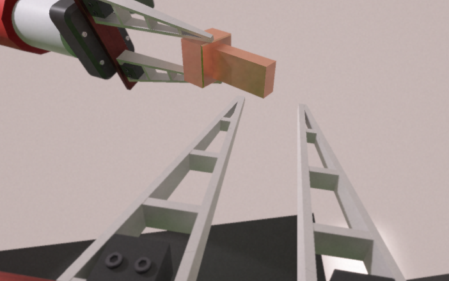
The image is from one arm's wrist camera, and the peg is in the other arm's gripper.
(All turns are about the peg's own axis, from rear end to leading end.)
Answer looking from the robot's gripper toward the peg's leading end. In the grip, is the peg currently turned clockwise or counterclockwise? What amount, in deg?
18 deg counterclockwise
